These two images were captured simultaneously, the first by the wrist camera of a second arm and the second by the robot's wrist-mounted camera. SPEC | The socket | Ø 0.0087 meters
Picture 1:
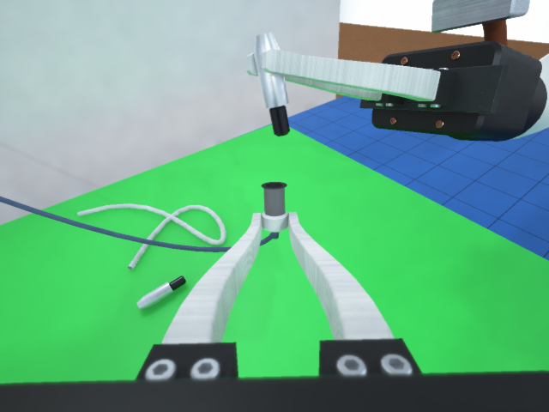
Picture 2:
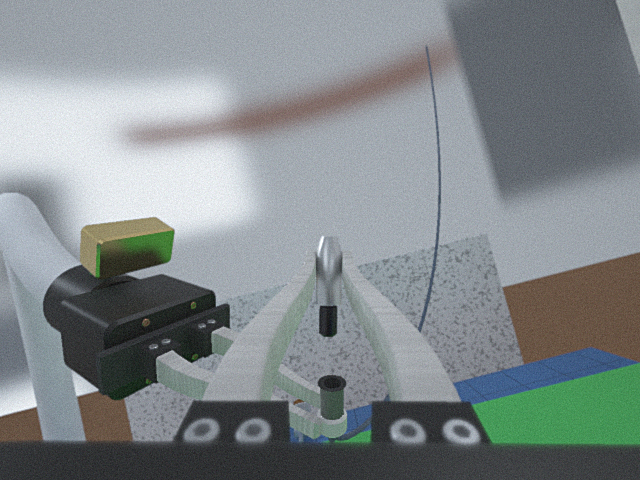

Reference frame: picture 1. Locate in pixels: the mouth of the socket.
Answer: [274, 185]
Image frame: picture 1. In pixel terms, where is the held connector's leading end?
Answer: [282, 134]
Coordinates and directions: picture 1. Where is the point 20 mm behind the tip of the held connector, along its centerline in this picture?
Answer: [274, 91]
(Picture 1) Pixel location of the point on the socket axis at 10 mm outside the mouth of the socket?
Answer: [273, 166]
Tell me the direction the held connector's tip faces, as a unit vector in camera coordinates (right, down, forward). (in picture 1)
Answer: [0.20, 0.88, 0.43]
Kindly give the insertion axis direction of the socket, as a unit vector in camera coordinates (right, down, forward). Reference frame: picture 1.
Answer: [0.03, 0.94, 0.35]
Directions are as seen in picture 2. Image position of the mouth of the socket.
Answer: [332, 382]
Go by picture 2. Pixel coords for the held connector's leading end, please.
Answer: [328, 335]
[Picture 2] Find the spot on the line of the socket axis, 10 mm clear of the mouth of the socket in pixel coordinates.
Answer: [332, 363]
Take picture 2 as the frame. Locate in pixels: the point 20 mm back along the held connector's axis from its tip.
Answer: [328, 289]
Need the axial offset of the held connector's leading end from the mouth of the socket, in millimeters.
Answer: 26
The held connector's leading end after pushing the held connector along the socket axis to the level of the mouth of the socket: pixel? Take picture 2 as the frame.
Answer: [328, 388]
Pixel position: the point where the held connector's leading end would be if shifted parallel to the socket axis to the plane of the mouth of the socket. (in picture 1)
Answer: [283, 184]
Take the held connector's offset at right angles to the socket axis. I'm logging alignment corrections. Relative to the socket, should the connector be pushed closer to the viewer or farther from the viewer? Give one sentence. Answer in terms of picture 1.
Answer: It should be pushed closer to the viewer.
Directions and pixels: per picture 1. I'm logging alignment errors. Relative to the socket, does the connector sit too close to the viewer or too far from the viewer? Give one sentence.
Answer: It sits too far from the viewer.
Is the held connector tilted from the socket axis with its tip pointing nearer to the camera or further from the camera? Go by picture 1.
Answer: Further
